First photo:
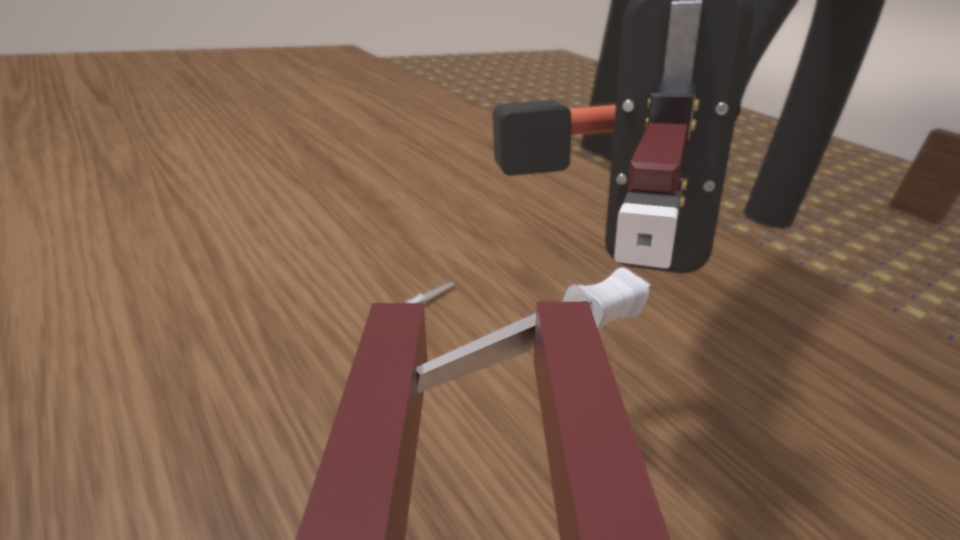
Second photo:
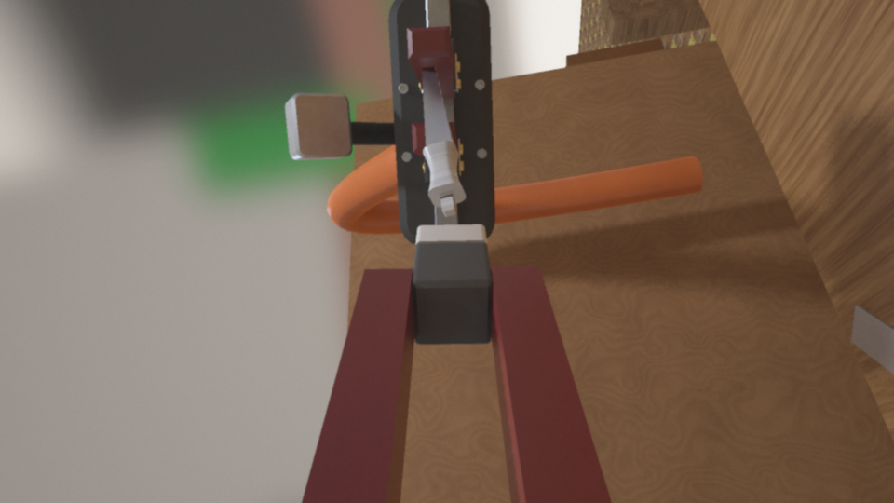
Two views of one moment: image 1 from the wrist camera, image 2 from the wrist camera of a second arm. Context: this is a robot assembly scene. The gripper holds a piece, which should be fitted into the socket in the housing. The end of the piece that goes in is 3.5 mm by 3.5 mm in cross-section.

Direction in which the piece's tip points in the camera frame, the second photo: [0.11, 0.84, -0.53]
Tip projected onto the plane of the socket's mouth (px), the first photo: (654, 240)
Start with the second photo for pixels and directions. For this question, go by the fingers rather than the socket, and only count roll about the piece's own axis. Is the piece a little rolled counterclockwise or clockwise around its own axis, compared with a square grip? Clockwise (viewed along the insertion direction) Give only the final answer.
Clockwise
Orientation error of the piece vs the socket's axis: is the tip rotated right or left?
Right
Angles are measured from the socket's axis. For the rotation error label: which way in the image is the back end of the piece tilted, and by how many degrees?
Left, 6°
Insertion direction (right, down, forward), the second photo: [0.00, 0.50, -0.87]
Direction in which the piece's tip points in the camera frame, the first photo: [0.76, -0.22, 0.61]
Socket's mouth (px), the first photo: (644, 240)
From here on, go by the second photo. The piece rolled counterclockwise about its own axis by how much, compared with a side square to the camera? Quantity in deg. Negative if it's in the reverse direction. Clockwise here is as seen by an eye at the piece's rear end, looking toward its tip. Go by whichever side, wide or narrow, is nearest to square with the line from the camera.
-11
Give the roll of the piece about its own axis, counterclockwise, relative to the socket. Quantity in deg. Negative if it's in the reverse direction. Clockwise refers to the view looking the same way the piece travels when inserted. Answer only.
-17
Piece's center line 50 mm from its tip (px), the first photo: (483, 352)
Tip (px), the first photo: (643, 286)
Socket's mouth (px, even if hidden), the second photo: (451, 254)
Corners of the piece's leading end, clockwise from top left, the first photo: (640, 277), (650, 284), (645, 294), (635, 287)
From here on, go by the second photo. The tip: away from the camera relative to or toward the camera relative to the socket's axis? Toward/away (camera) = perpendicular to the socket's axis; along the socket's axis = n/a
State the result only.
Away
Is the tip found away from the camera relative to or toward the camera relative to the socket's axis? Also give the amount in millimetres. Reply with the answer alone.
Away, 2.6 mm
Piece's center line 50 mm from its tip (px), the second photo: (432, 95)
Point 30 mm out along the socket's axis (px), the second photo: (450, 202)
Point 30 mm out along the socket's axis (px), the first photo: (630, 289)
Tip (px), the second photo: (449, 212)
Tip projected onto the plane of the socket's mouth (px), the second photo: (450, 264)
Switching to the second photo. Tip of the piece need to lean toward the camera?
Yes
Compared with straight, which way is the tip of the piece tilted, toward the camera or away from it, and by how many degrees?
Away from the camera, 28°
